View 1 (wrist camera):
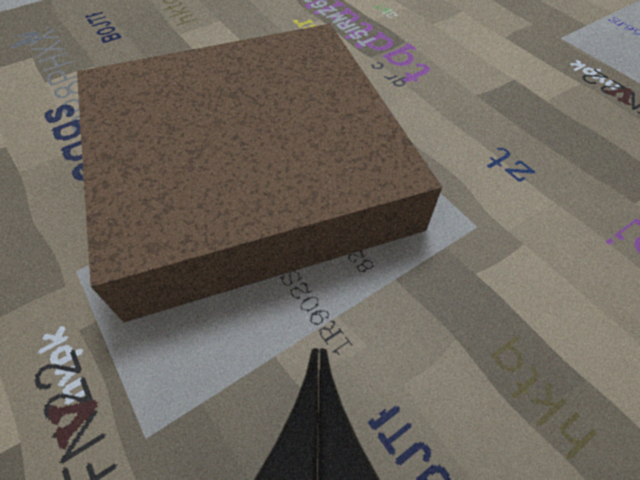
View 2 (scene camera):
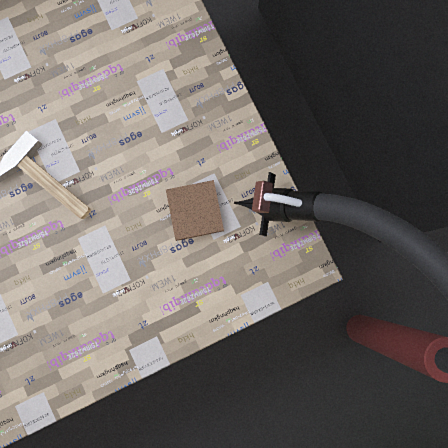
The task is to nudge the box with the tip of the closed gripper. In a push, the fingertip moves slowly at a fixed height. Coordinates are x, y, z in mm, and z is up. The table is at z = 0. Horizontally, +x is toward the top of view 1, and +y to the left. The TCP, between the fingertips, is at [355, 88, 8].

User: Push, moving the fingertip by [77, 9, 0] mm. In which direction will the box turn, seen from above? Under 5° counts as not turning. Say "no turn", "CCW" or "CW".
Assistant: CCW

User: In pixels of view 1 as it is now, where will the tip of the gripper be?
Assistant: [294, 159]
